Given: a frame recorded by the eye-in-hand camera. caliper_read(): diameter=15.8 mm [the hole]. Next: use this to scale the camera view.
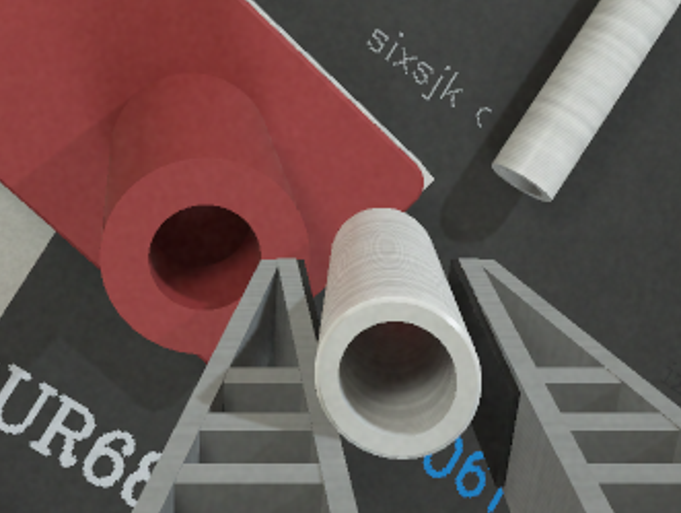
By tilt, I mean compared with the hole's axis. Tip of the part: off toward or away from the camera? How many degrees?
Away, 15.5°

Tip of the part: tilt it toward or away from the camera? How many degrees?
Toward, 15.5°

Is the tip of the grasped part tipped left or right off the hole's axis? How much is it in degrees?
Right, 6.4 deg

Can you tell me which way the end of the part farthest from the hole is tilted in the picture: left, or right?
Left
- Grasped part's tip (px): x=382, y=258
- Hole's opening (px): x=204, y=258
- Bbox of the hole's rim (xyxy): [148, 205, 260, 310]
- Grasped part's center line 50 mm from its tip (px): x=393, y=353
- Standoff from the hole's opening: 4 mm
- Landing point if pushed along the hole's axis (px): x=376, y=248
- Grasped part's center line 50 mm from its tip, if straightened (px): x=495, y=471
